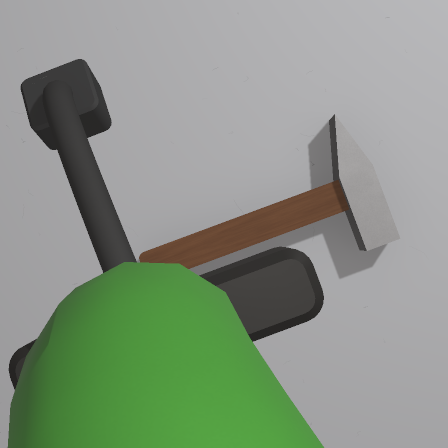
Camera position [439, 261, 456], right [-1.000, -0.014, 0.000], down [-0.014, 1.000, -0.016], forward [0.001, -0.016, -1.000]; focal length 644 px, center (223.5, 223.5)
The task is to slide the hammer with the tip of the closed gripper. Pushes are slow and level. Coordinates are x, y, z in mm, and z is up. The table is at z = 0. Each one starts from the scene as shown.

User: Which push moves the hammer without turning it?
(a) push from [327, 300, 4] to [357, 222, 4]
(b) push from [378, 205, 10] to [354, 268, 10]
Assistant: (a)
